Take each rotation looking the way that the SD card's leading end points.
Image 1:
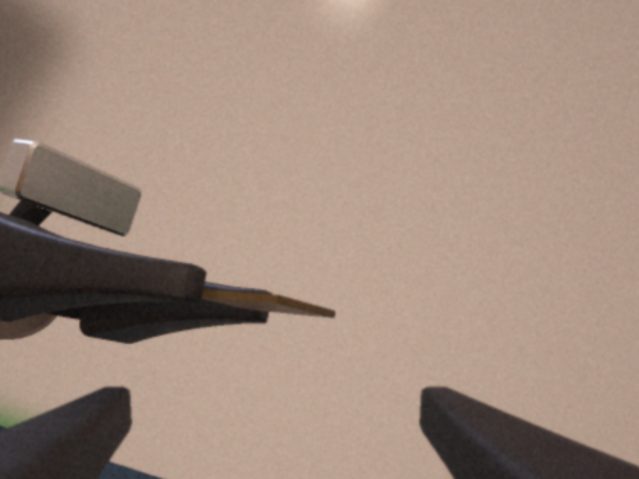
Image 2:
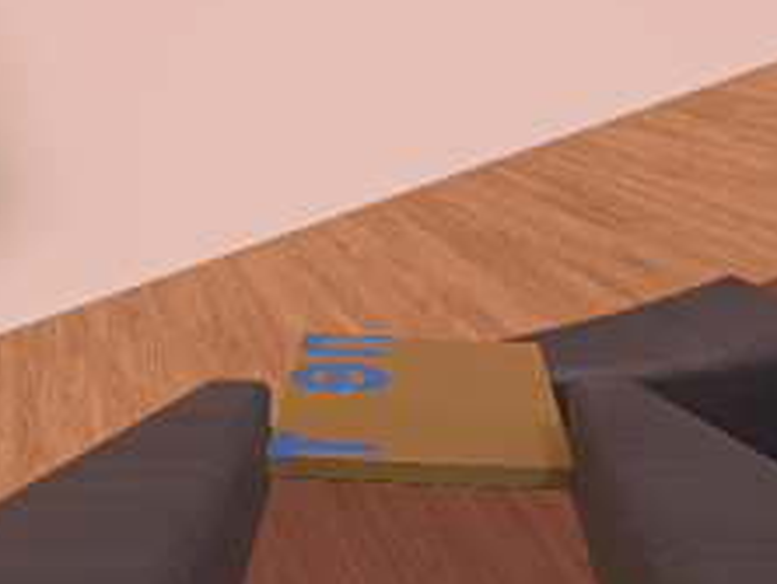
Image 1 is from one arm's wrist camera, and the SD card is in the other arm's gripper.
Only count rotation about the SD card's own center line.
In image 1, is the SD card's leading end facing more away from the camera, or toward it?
toward
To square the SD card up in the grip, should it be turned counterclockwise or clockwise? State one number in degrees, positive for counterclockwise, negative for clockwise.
3
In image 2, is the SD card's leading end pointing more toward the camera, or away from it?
away
